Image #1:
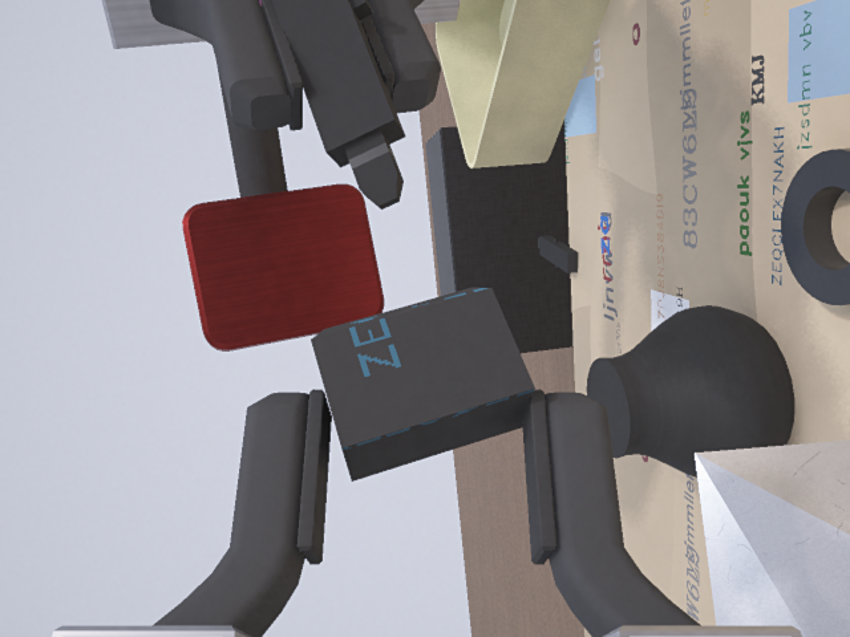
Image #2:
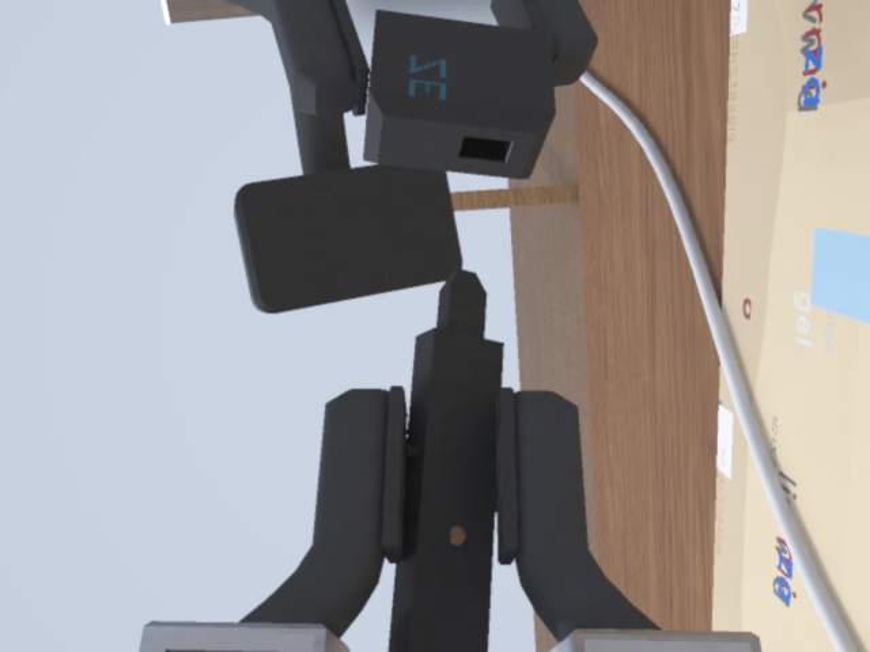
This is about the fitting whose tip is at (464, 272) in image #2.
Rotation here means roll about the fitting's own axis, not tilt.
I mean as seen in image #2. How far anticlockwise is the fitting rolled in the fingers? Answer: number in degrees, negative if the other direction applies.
-29
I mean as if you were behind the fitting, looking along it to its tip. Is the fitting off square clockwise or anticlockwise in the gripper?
Clockwise
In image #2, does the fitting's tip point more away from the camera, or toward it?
Away
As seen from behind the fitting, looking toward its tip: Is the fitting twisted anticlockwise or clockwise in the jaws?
Clockwise
